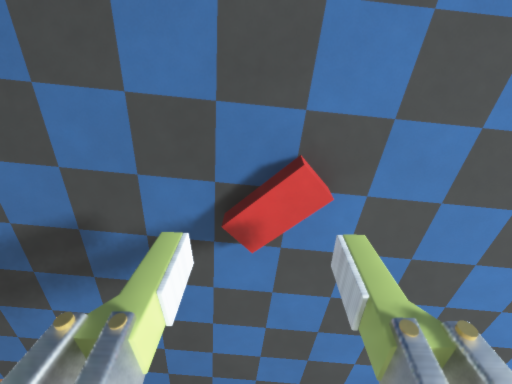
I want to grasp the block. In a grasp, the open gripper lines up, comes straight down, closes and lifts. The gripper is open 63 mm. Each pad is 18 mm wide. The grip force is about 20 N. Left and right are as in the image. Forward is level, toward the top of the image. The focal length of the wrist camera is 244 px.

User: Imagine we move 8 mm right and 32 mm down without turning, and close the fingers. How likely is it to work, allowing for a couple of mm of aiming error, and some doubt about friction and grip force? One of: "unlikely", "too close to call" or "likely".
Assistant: too close to call
